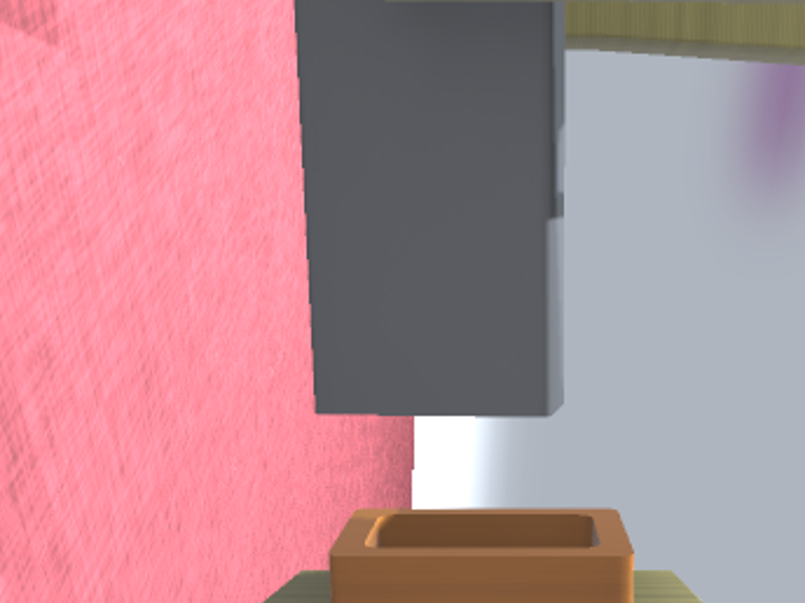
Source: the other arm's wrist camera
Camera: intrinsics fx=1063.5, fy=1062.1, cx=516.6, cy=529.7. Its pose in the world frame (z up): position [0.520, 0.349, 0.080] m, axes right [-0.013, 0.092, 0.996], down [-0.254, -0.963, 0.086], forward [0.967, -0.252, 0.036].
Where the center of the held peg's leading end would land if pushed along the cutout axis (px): (446, 539)
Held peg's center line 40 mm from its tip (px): (435, 80)
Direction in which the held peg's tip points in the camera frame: [0.01, 0.97, 0.23]

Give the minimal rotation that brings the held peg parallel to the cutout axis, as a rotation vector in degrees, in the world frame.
[0, 0, 1]
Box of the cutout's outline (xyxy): [362, 514, 601, 547]

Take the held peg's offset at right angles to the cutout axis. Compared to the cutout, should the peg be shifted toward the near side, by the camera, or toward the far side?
Toward the far side, 4.9 mm.

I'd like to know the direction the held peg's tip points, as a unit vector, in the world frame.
[-0.03, -0.99, 0.10]
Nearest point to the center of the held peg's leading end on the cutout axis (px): (482, 402)

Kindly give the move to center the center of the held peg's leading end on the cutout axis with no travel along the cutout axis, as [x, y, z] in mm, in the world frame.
[5.1, 0.5, 5.0]

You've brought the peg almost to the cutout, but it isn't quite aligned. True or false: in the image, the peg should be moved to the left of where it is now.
False

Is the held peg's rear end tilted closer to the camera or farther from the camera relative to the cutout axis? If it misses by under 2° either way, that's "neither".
neither
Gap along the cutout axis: 17.9 mm
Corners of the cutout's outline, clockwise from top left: (379, 514), (592, 514), (601, 547), (362, 547)
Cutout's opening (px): (483, 530)

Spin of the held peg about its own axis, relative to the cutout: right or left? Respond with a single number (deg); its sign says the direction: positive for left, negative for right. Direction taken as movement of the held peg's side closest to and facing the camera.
9

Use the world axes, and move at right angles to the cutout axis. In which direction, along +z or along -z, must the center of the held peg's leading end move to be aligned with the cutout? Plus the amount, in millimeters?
+z, 5.0 mm
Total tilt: 2°
